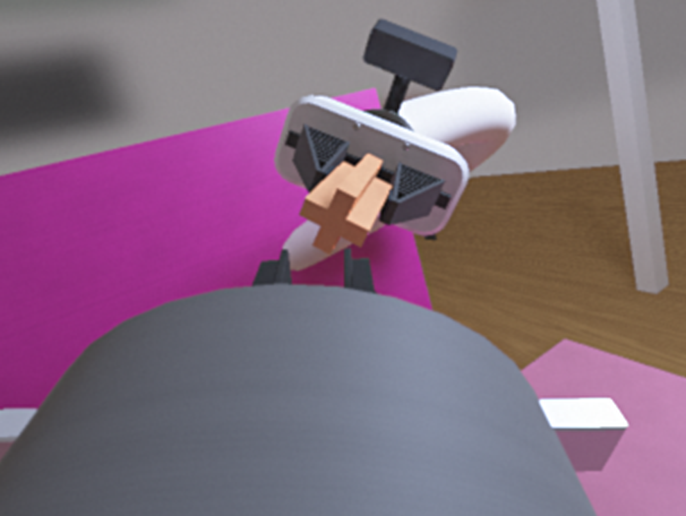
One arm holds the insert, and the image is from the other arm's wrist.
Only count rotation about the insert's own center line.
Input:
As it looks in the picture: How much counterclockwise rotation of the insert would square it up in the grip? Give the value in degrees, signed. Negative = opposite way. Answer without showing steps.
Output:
3

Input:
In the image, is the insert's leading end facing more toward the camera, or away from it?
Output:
Toward

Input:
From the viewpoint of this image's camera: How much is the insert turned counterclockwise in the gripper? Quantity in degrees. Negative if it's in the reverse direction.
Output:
-3
